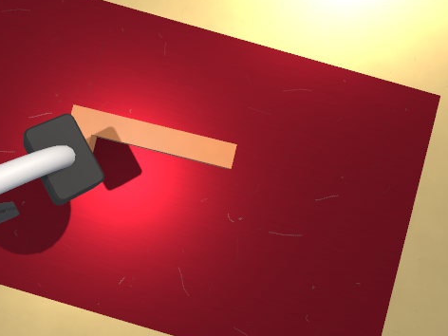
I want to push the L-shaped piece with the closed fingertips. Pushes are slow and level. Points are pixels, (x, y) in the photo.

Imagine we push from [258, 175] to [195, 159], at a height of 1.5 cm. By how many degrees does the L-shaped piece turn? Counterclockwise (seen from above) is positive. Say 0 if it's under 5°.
0
